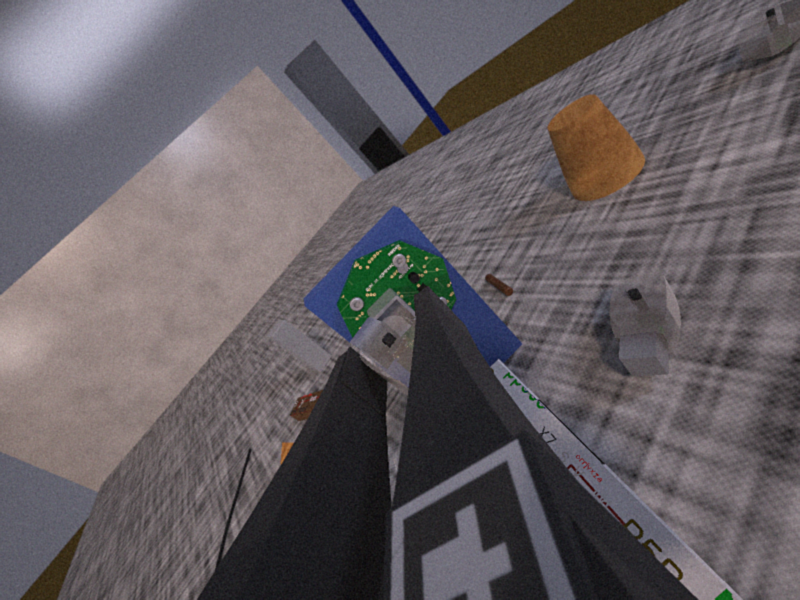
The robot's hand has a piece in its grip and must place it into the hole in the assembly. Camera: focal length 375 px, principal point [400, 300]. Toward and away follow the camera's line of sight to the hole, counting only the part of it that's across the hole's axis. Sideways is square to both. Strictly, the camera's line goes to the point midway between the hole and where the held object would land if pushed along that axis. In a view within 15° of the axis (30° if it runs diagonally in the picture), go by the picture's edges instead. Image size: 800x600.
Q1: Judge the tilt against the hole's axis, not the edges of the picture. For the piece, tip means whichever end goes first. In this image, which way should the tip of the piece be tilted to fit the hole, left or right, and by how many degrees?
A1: Right, 19 degrees
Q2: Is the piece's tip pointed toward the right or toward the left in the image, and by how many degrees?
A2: Toward the left, 19°
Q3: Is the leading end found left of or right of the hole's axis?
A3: Left
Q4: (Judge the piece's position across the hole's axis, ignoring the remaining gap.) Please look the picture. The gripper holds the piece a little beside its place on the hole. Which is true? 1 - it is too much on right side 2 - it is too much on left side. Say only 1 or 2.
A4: 2
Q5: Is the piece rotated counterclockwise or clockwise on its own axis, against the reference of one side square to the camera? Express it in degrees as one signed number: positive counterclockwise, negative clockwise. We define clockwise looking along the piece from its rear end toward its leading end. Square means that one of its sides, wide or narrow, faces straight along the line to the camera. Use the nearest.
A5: -12
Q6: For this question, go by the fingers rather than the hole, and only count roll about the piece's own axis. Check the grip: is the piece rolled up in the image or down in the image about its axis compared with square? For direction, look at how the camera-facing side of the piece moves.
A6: Up
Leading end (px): [369, 338]
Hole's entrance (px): [395, 318]
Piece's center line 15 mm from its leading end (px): [390, 348]
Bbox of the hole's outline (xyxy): [375, 299, 415, 337]
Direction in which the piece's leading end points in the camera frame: [-0.54, -0.15, 0.83]
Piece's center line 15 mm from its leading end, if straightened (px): [378, 356]
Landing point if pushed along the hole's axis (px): [362, 324]
